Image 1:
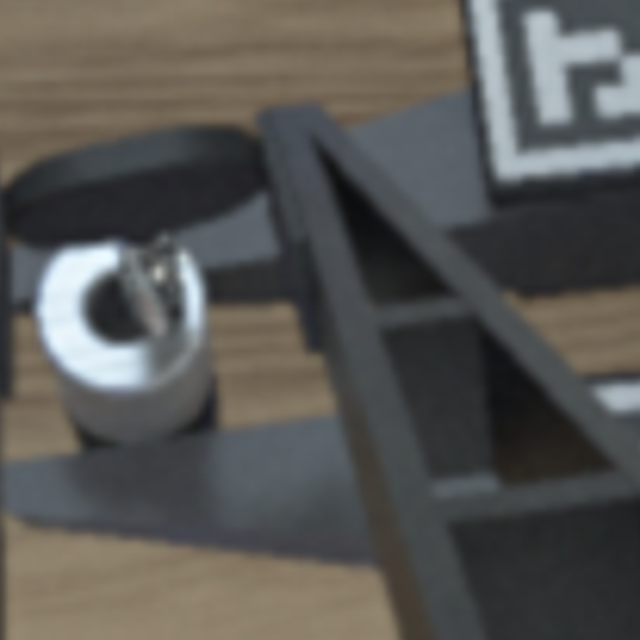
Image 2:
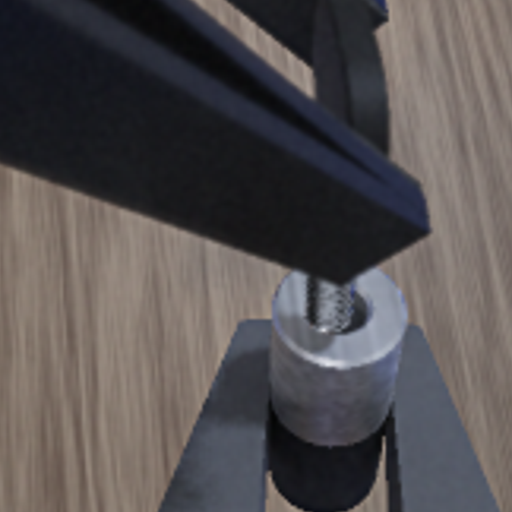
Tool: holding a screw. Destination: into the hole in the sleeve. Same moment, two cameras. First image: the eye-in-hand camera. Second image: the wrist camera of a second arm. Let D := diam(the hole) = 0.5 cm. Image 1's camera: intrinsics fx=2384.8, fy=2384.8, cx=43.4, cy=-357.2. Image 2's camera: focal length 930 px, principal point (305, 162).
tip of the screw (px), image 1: (161, 308)
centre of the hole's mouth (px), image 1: (120, 306)
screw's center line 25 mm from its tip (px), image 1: (130, 176)
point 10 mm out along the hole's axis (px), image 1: (109, 258)
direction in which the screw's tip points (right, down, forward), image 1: [0.11, 0.54, 0.84]
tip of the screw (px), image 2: (327, 314)
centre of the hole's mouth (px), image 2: (339, 306)
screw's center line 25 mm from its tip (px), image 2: (350, 70)
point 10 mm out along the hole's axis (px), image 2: (347, 228)
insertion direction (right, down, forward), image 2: [-0.04, 0.71, 0.70]
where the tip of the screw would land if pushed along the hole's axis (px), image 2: (325, 333)
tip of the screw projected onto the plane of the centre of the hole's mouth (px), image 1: (163, 320)
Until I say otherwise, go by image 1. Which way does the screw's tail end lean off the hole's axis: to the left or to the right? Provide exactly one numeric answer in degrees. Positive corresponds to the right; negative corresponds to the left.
-1
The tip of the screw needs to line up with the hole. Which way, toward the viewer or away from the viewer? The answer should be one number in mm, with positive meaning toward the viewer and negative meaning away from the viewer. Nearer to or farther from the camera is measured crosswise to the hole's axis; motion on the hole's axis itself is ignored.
-2
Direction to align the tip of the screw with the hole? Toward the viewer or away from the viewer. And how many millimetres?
away, 2 mm
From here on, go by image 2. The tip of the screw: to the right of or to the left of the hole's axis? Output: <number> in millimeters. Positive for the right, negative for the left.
-1
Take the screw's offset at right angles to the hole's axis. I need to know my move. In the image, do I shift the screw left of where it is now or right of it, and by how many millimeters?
Right of it, 1 mm
